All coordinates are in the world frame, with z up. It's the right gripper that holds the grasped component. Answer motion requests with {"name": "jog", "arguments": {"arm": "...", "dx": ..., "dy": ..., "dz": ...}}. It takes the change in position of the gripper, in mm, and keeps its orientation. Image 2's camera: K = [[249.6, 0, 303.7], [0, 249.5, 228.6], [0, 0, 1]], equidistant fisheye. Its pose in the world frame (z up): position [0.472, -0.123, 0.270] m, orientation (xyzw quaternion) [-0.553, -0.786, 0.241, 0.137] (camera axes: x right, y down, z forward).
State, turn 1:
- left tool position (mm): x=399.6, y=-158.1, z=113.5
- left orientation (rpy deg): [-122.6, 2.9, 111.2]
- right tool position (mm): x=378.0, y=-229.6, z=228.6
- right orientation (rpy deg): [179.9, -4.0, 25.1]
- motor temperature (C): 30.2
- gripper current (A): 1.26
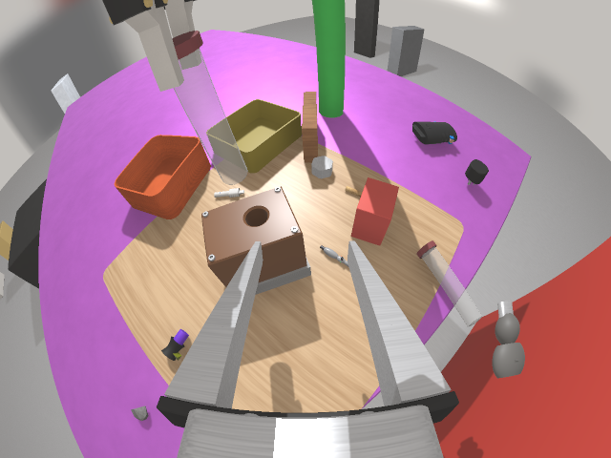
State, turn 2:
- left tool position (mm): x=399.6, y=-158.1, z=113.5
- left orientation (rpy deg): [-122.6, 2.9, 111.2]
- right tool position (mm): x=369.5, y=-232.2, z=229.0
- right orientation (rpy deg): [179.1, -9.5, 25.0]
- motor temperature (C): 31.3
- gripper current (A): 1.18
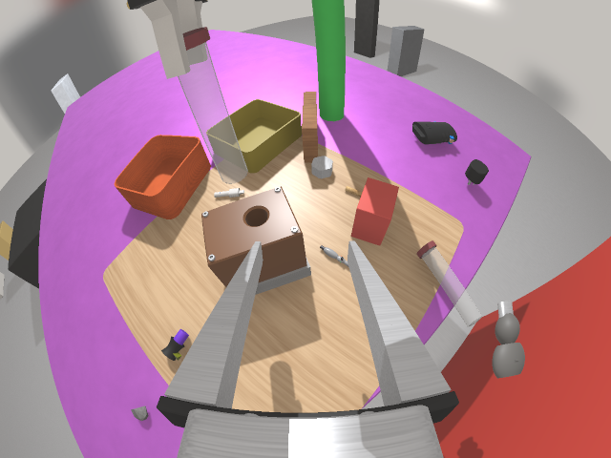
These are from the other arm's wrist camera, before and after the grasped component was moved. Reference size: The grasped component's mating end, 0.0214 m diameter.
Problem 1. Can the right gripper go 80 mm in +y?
{"name": "jog", "arguments": {"arm": "right", "dx": 0.0, "dy": 80.0, "dz": 0.0}}
